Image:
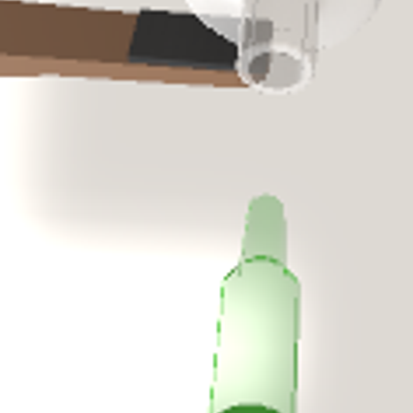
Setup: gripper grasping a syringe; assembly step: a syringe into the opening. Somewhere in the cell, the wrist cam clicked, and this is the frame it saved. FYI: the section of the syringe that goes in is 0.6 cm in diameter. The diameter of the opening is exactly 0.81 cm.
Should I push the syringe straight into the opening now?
Not yet. Tilt the syringe's rear end 15° away from the camera, pivoting on its leading end. Then guide it straight in.
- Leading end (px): (266, 208)
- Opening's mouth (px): (275, 70)
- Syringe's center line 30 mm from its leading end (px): (254, 374)
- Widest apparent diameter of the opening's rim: 55 px
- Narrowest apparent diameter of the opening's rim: 37 px
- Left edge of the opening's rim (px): (248, 68)
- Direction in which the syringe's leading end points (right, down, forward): [0.00, -0.64, 0.77]
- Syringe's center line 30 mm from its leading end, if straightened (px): (252, 411)
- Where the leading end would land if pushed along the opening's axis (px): (276, 68)
